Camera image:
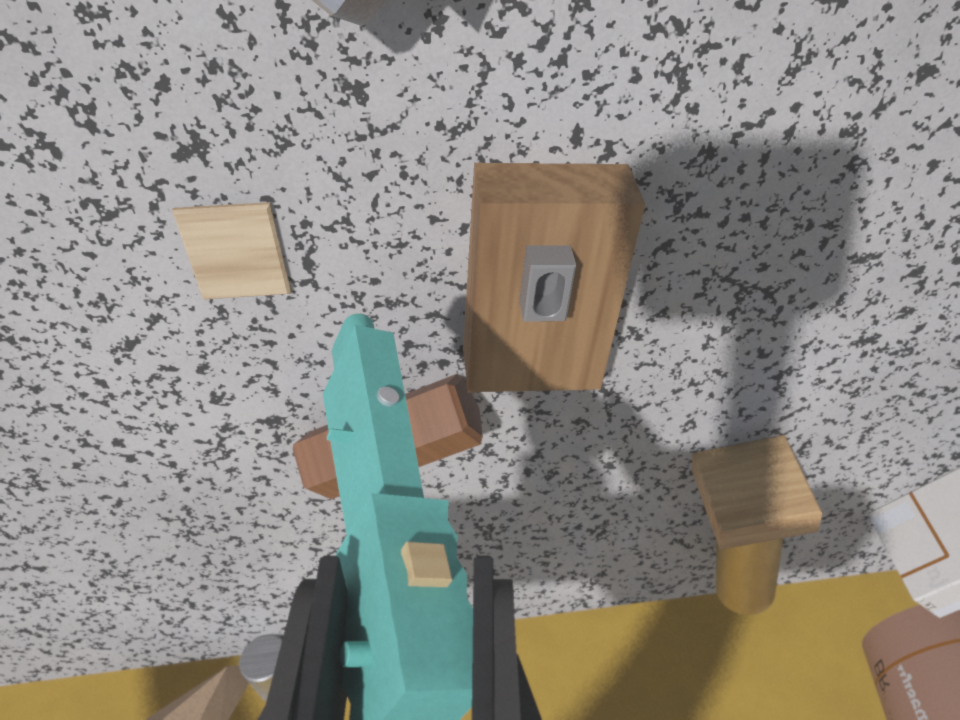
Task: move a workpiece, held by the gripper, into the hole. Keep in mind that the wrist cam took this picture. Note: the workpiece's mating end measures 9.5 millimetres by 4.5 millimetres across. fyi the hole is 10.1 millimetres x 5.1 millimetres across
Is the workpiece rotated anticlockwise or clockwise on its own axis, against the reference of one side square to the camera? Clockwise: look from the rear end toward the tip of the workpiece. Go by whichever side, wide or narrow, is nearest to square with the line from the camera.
Clockwise
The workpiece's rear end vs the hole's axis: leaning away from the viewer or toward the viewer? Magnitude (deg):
Away, 1°
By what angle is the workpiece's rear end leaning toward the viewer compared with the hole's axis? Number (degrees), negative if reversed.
-1
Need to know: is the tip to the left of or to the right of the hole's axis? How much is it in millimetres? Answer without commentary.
Left, 33 mm
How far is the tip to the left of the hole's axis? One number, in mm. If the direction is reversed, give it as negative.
33
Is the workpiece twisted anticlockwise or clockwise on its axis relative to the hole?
Clockwise
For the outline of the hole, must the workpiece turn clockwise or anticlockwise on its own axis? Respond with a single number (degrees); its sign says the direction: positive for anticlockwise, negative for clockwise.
23
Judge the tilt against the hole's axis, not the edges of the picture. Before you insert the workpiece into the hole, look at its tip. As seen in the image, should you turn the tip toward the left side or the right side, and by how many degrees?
The right side, 8 degrees
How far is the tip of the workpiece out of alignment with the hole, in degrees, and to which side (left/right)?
8 degrees, left
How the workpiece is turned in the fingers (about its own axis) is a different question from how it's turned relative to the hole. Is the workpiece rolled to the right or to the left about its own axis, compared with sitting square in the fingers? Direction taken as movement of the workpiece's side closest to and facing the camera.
Right
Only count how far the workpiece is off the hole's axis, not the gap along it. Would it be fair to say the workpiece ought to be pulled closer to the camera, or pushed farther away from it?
pushed
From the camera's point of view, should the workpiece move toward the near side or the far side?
Toward the far side.
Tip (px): (352, 336)
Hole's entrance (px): (549, 295)
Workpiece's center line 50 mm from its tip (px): (409, 655)
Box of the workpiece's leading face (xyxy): [332, 313, 371, 357]
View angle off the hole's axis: 41°
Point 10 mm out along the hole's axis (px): (558, 333)
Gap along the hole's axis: 19 mm
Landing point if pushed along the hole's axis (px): (355, 259)
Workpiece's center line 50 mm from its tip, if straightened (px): (337, 664)
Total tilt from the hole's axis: 9°
